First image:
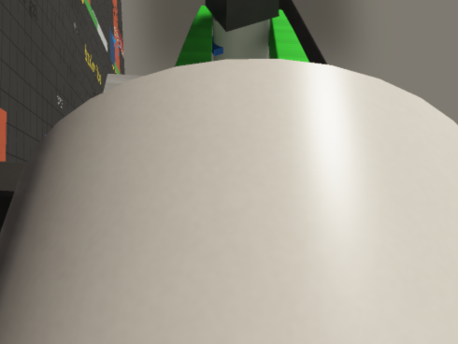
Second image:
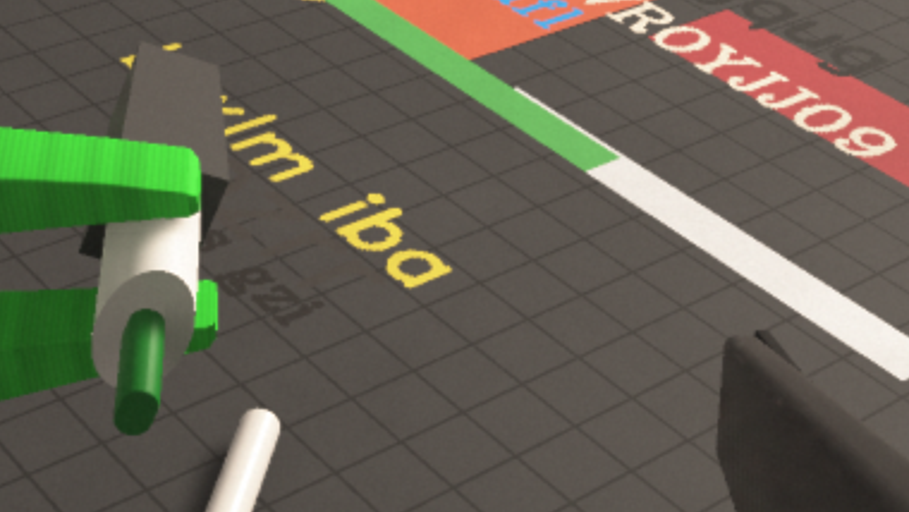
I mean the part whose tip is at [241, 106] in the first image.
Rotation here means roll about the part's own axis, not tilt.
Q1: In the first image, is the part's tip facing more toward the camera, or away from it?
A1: away

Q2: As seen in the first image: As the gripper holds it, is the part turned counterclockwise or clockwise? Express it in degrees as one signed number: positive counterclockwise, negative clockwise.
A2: 25

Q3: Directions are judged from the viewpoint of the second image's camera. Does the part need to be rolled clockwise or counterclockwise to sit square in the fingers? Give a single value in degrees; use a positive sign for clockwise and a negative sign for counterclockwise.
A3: -25

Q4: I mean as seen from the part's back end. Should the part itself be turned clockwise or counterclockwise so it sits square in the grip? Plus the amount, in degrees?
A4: clockwise, 25°

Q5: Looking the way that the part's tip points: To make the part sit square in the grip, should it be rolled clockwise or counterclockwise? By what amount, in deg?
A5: clockwise, 25°

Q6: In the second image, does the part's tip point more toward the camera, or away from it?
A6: toward
